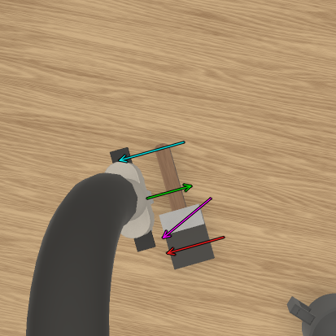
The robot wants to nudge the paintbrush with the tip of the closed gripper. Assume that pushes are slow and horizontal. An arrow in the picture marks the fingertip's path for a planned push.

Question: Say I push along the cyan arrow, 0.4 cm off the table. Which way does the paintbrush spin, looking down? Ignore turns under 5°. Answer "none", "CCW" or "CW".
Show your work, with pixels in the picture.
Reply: The push goes from (183, 142) to (119, 160).
In the picture, it goes mostly left.
The center of mass is at (181, 215).
The push's line passes above the center of mass.
Pushing left, above the center of mass, turns it counterclockwise.
Answer: CCW
